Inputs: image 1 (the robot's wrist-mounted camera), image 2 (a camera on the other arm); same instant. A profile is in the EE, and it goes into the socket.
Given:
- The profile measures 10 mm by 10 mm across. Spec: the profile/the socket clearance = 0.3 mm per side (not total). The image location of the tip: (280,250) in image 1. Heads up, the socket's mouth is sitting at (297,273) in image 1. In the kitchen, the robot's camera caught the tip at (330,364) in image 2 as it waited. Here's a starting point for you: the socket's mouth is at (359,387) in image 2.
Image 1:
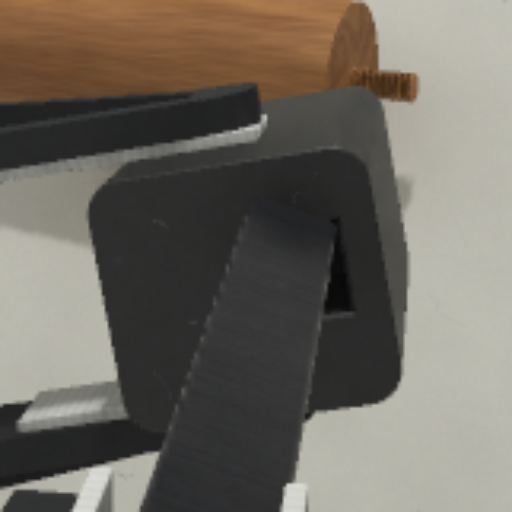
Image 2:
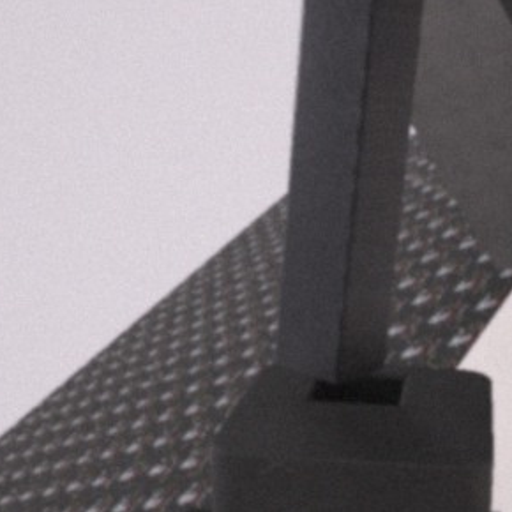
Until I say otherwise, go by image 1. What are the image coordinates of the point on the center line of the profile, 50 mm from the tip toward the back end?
(232,431)

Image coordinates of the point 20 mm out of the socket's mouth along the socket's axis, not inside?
(282,318)

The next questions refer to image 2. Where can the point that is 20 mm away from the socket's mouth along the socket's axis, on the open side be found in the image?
(361,225)

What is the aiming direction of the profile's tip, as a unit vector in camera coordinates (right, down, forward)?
[-0.10, 0.96, 0.25]

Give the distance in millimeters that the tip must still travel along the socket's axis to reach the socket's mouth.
3 mm

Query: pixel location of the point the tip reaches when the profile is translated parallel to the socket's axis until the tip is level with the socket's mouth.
(330,388)

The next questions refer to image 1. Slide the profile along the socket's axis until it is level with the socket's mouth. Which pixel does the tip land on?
(283,244)

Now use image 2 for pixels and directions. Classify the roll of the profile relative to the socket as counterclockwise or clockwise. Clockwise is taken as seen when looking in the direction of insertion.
clockwise

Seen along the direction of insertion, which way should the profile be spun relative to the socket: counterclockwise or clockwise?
It should be spun counterclockwise.

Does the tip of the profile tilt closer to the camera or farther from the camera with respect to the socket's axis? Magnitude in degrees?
farther, 1.0 degrees

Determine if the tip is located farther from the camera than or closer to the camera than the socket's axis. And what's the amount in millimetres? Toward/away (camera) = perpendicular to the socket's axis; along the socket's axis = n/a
closer, 1 mm

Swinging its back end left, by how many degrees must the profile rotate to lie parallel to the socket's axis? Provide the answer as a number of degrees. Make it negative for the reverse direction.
4.7

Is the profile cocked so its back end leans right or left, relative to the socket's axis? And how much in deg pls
right, 4.7 degrees

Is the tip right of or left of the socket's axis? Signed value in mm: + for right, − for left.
-4

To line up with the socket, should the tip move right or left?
right

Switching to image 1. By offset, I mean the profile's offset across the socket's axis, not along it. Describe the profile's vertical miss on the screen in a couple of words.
Too far up

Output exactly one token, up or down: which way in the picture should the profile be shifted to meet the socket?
down
